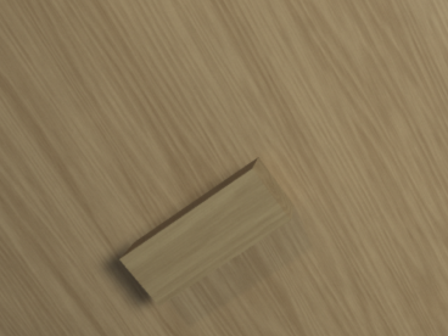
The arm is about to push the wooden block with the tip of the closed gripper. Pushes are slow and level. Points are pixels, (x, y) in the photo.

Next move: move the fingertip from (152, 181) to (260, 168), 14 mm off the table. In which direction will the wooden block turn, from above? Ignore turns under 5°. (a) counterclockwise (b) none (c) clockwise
c
